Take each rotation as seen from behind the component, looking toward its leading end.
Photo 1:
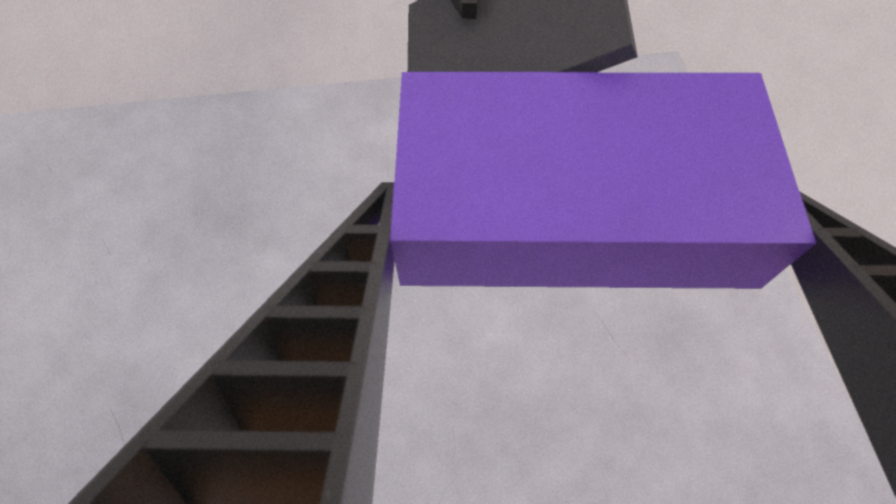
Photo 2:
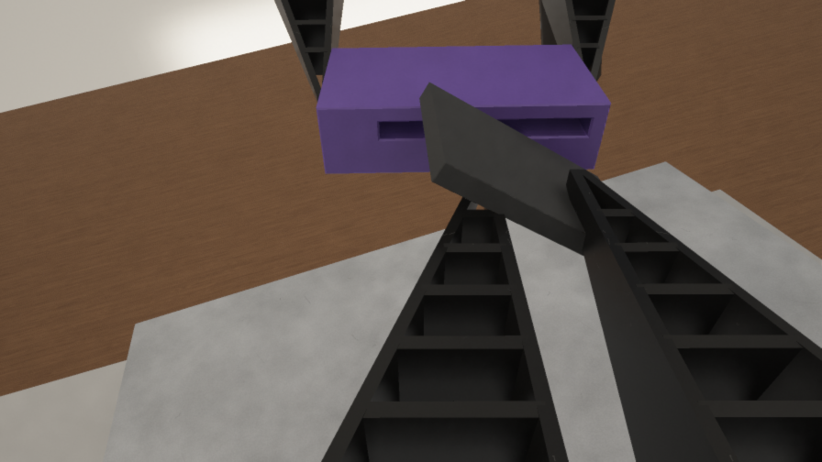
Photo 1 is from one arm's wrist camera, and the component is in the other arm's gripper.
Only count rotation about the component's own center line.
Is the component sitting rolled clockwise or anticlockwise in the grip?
clockwise
